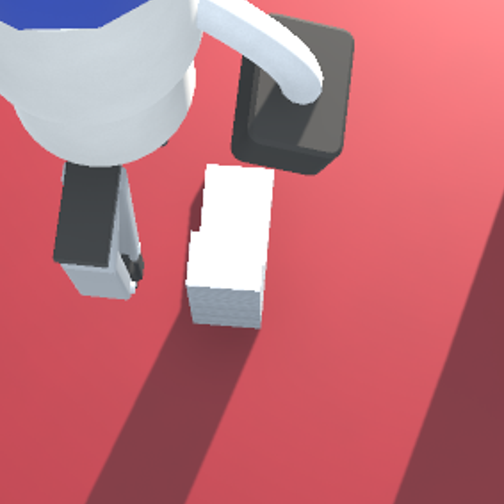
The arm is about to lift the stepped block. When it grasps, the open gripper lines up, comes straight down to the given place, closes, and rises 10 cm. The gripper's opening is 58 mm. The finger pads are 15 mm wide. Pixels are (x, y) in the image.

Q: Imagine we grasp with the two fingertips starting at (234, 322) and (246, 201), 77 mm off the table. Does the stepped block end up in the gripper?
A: No.
